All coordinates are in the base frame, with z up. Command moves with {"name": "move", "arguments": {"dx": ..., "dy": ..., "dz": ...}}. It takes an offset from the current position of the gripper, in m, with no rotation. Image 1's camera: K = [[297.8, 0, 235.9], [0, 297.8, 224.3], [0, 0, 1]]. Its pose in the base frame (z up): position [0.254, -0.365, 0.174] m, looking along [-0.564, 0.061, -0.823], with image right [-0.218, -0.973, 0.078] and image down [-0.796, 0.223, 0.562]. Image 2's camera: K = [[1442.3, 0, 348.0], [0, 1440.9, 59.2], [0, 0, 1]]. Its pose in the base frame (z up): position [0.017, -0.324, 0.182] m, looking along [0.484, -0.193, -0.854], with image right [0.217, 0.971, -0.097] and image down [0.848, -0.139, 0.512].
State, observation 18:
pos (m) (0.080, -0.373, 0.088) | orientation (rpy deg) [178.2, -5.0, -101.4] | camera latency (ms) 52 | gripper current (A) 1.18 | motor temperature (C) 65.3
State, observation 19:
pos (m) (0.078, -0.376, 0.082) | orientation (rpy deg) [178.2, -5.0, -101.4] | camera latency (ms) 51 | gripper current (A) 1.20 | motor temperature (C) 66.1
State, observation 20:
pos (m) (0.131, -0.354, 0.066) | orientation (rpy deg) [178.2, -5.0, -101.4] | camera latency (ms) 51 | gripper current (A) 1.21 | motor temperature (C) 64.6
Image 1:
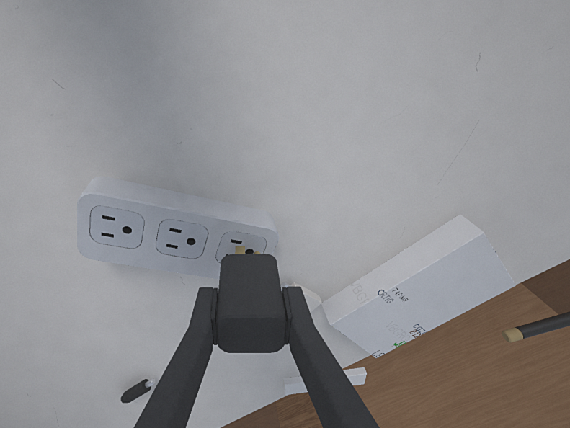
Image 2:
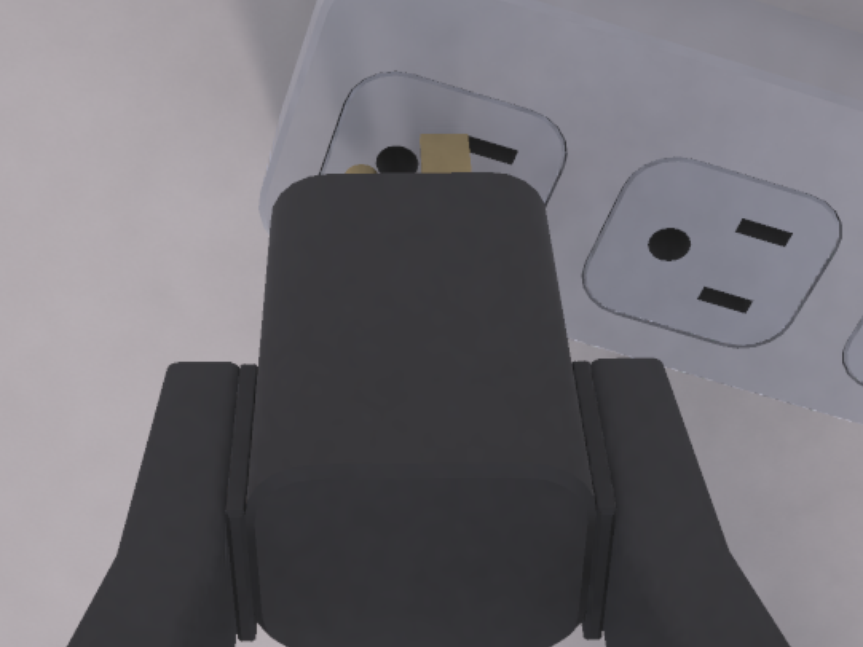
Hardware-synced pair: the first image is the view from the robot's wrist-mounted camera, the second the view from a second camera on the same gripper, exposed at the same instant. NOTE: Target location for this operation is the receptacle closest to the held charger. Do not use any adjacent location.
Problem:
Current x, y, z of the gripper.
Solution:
(0.131, -0.354, 0.066)
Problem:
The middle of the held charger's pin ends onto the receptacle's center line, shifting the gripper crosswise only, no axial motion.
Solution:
{"name": "move", "arguments": {"dx": 0.002, "dy": 0.004, "dz": 0.000}}
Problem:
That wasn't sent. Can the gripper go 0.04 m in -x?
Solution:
{"name": "move", "arguments": {"dx": -0.040, "dy": 0.000, "dz": 0.000}}
